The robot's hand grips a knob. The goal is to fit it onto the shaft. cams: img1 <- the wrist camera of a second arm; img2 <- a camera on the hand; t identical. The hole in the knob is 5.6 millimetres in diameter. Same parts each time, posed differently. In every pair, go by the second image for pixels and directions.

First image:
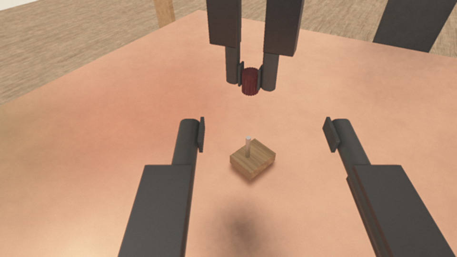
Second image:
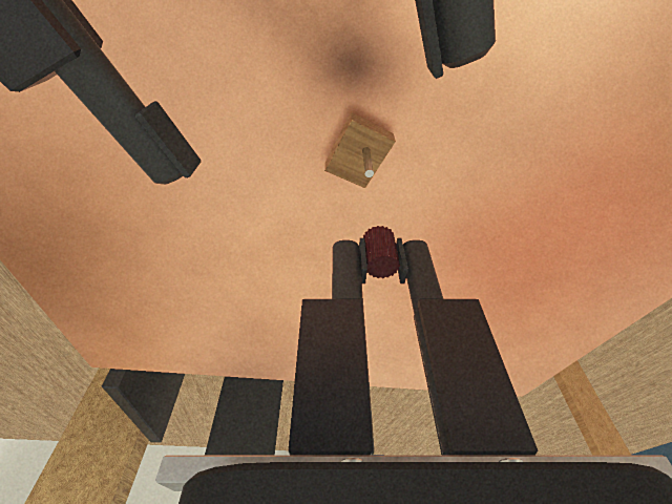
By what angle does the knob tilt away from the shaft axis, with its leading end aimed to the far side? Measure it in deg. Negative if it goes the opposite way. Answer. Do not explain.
0
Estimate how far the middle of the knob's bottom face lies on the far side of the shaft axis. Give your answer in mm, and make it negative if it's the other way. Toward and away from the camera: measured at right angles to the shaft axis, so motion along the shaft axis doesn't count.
0
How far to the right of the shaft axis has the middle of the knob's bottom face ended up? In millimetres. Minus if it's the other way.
0
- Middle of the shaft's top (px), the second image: [369, 173]

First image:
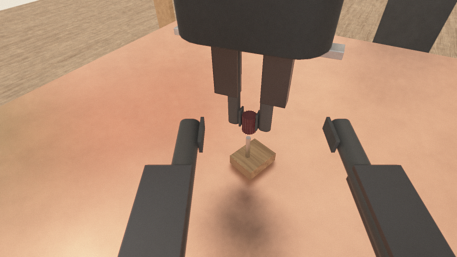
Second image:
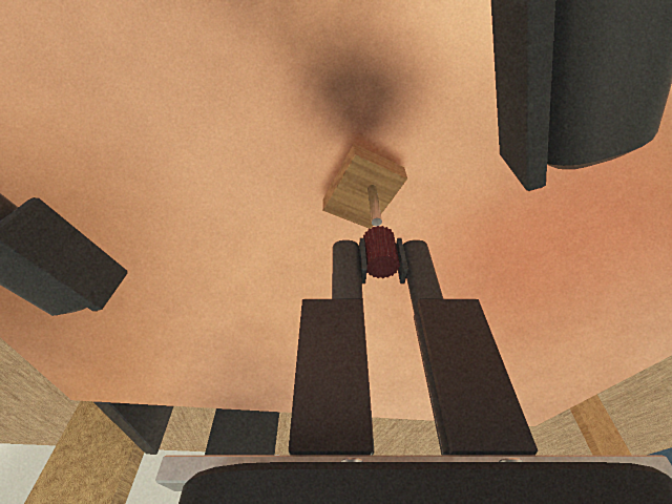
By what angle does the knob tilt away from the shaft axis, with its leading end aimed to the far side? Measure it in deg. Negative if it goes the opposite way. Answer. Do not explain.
0
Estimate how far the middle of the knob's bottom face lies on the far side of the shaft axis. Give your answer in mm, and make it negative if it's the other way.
2
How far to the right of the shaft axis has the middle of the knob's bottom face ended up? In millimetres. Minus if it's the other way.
0
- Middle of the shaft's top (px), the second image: [376, 222]
